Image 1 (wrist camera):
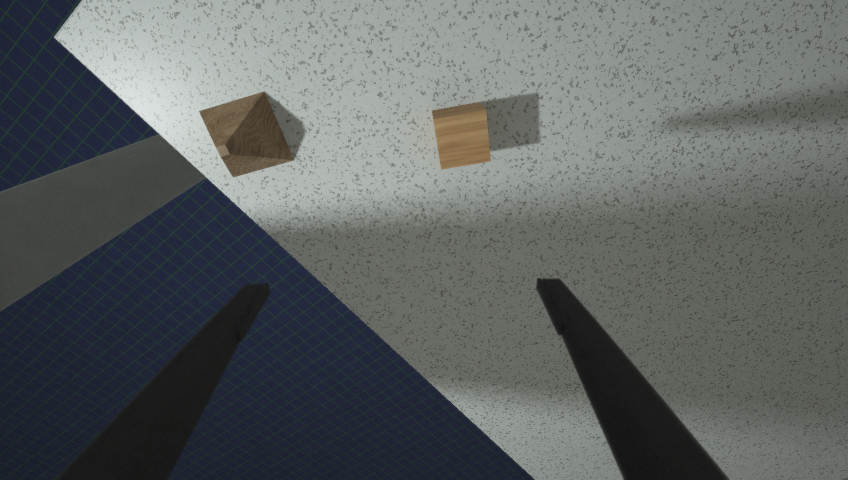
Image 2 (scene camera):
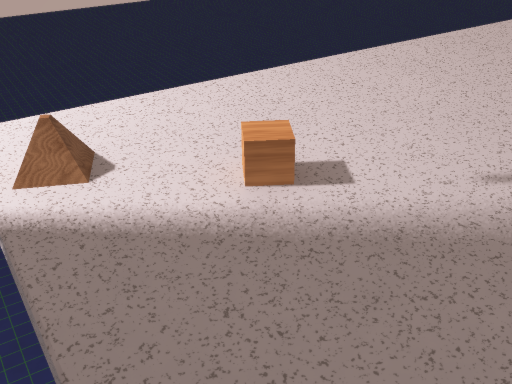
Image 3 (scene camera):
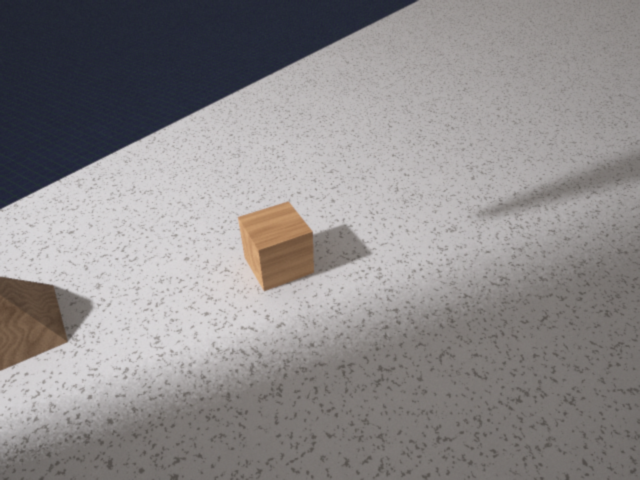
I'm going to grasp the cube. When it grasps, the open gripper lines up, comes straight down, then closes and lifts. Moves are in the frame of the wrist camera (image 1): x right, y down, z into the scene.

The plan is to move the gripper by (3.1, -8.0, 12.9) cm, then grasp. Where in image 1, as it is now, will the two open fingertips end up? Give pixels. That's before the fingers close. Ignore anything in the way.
(390, 146) and (527, 144)

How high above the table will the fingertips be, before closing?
1.1 cm

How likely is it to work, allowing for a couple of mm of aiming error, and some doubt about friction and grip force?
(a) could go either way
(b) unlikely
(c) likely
c
